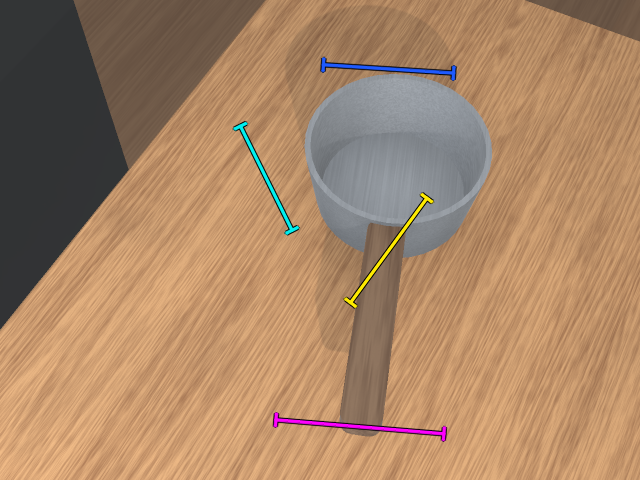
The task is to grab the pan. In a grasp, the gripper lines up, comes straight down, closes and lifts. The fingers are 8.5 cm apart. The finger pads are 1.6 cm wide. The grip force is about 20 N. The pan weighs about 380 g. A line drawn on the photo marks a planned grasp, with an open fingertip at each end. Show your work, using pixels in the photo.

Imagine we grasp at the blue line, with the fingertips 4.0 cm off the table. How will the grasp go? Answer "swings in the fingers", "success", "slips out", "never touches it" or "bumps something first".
Open fingertips: (323, 64) and (453, 73)
Way in: clear.
Between the pads: nothing. They close 0.6 cm to the side of it.
Answer: never touches it
